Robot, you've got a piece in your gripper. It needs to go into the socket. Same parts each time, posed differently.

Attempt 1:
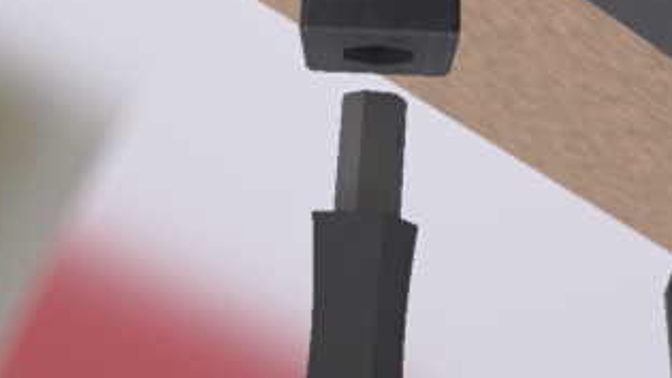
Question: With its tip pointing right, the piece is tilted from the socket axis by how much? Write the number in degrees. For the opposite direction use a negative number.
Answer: 1.1

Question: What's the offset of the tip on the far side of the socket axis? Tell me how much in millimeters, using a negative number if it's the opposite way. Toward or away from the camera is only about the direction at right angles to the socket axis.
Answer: 6.7

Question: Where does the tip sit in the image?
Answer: [375, 96]

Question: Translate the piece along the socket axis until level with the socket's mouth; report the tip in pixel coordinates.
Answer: [376, 71]

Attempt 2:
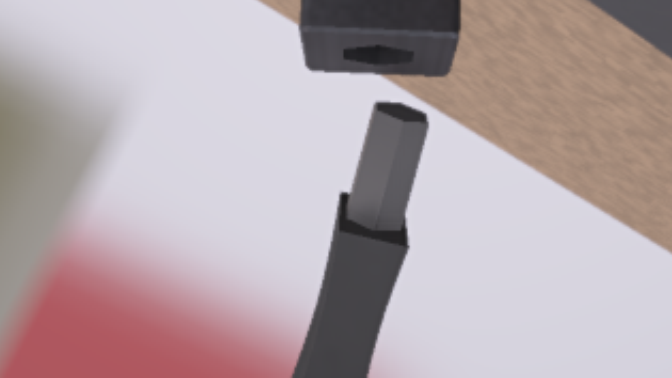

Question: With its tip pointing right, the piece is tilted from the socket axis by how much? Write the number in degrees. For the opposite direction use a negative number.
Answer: 12.4

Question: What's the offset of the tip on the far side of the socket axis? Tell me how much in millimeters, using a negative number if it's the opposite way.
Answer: 11.5

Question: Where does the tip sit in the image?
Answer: [402, 111]

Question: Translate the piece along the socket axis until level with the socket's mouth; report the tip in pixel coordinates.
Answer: [403, 83]

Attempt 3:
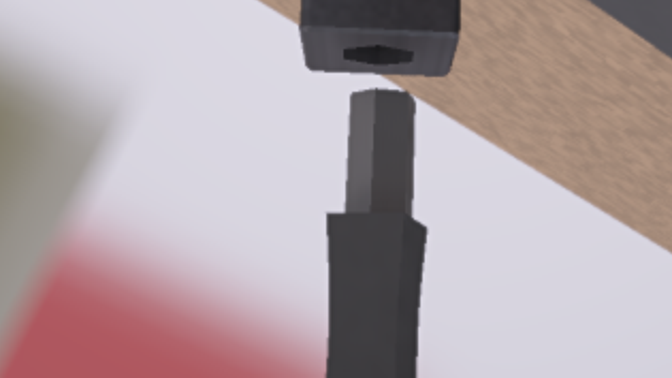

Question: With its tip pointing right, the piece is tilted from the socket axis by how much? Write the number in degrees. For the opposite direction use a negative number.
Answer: -0.5

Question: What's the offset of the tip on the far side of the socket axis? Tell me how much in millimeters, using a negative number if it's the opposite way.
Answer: 3.1

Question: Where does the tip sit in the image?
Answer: [383, 95]

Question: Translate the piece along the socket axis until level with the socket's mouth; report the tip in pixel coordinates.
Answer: [384, 63]

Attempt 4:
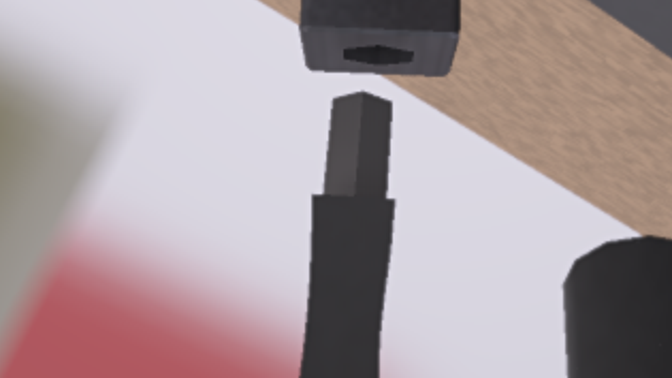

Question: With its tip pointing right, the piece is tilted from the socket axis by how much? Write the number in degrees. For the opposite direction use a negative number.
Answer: 1.4

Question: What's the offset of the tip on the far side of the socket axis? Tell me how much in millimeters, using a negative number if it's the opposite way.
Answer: 1.7

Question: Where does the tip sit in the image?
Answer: [362, 107]

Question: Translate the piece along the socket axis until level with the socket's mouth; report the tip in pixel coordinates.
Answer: [365, 59]

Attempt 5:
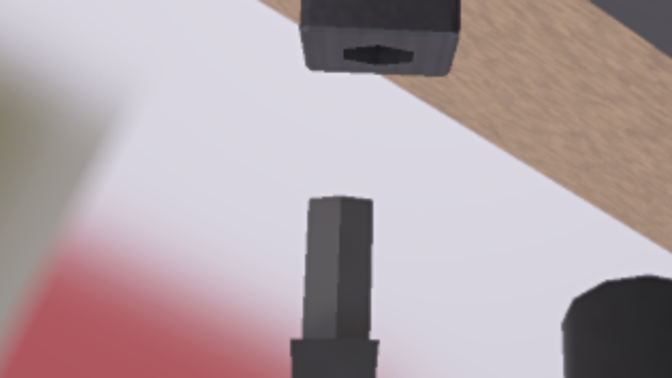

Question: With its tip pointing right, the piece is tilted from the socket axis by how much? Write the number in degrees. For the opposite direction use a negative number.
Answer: -1.3

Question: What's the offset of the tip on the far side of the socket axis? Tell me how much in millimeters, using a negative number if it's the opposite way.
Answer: -2.3

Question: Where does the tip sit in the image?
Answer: [341, 201]

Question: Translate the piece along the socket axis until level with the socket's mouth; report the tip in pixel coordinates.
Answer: [350, 48]

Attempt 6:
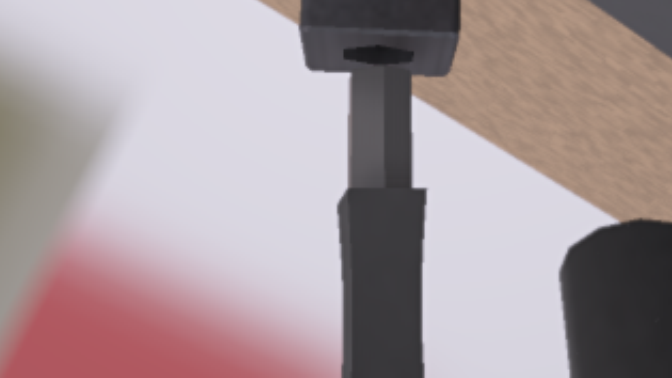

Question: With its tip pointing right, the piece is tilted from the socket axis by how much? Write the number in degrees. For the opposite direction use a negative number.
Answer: -3.1

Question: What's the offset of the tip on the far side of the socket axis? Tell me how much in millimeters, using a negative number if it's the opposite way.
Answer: 2.6

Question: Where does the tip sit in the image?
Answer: [379, 73]

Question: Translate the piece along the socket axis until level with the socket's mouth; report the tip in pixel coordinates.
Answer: [380, 62]
